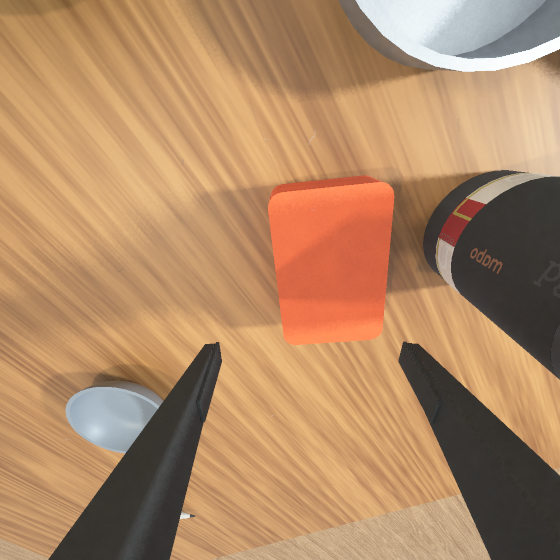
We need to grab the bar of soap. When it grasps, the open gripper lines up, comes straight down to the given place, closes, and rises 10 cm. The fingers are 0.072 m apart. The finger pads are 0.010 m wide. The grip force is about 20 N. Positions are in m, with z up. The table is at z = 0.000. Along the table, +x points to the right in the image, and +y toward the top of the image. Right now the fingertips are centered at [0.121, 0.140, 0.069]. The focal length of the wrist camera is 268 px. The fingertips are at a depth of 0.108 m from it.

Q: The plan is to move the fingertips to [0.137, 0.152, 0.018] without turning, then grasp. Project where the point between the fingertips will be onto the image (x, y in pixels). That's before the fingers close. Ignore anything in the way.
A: [331, 270]

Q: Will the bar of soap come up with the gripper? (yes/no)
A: yes
